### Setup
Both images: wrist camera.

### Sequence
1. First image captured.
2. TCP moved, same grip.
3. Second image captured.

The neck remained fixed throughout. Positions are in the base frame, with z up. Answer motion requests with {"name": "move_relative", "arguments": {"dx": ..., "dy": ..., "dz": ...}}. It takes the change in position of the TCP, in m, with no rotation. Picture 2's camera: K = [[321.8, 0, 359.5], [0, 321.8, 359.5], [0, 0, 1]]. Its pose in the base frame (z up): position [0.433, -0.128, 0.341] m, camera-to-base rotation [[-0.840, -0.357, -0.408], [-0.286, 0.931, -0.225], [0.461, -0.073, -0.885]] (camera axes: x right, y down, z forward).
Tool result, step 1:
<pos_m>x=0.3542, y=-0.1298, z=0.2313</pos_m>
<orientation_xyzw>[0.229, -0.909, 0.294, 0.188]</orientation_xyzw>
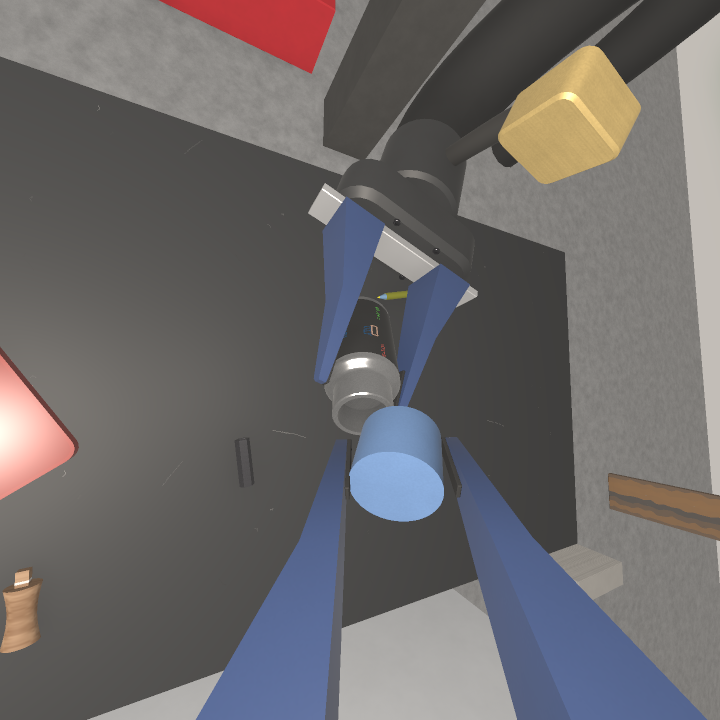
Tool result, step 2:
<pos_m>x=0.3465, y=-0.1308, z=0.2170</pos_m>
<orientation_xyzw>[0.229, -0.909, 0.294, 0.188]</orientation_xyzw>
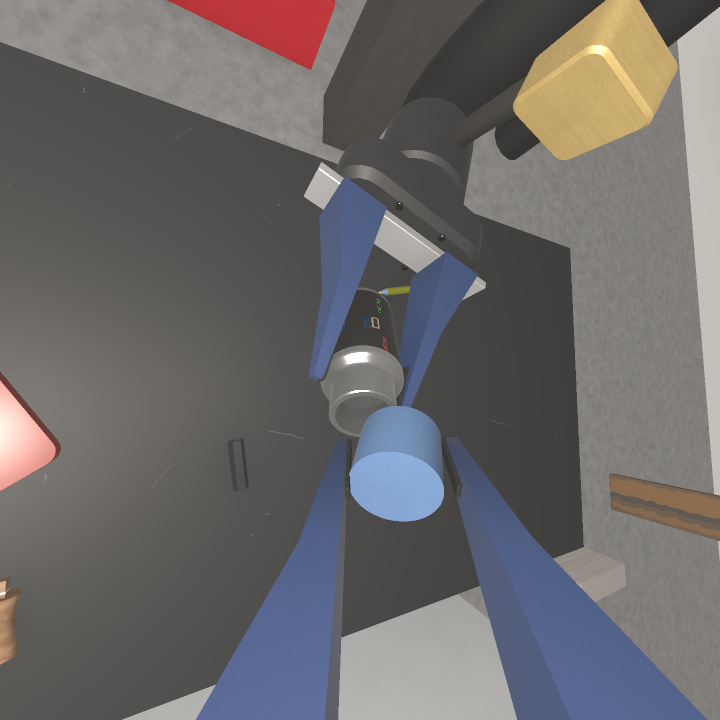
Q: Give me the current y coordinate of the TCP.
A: -0.1308

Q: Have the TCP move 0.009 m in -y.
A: {"name": "move_relative", "arguments": {"dx": 0.0000, "dy": -0.0090, "dz": 0.0000}}
